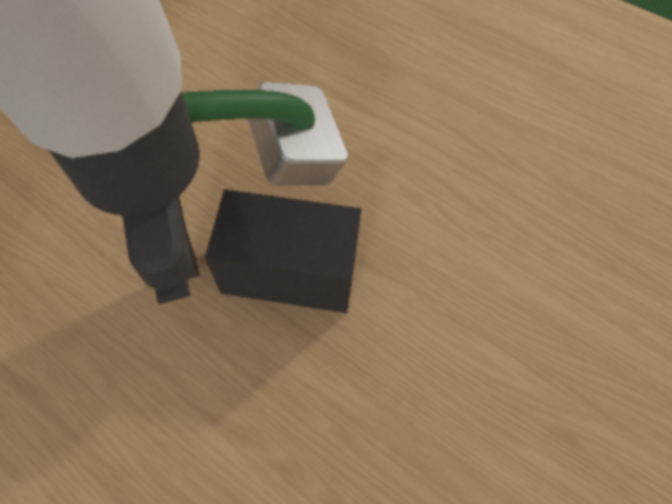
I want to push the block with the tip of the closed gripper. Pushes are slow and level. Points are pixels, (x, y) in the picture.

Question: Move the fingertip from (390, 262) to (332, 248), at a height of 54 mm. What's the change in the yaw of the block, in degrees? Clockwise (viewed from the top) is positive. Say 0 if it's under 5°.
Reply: 0
